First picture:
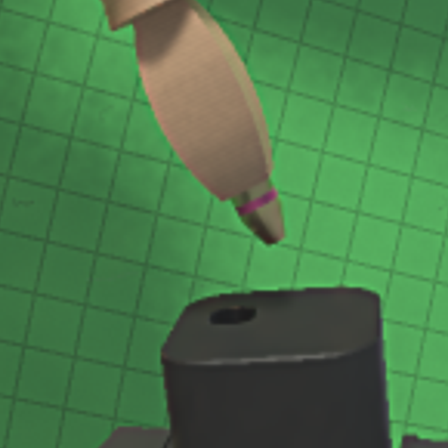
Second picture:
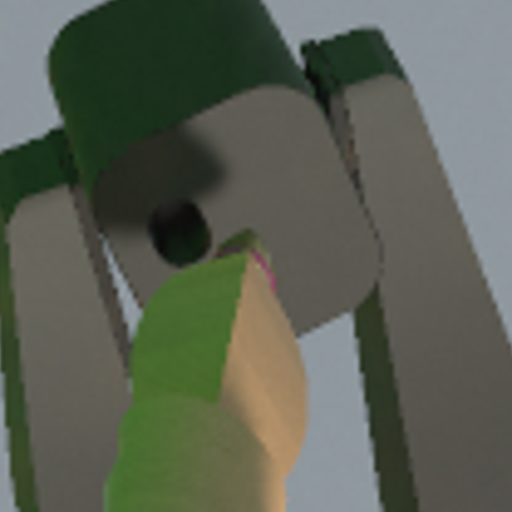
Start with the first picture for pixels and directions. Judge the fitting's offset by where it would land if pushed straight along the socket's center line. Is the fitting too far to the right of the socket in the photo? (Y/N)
Y

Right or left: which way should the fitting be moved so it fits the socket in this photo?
left

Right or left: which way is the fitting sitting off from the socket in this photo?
right

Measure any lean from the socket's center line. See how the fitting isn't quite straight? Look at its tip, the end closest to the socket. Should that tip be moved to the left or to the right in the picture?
Left

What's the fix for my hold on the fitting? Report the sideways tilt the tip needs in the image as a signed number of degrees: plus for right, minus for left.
-22°
